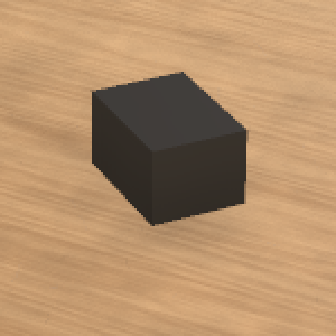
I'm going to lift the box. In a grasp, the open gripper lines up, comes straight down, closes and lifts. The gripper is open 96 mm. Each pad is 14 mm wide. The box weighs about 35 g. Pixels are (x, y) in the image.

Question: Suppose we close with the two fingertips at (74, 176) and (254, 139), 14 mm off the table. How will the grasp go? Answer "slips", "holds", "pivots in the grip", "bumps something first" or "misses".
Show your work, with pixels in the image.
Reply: Way in: clear.
The fingers overlap it by 26 mm from their tips.
Width at the pads: 50 mm
Once gripped, the pads press on it head-on.
Weight: about 35 g
Center of mass: (167, 146), 1 mm horizontally from the middle of where it's gripped
The pads can hold that.
Answer: holds
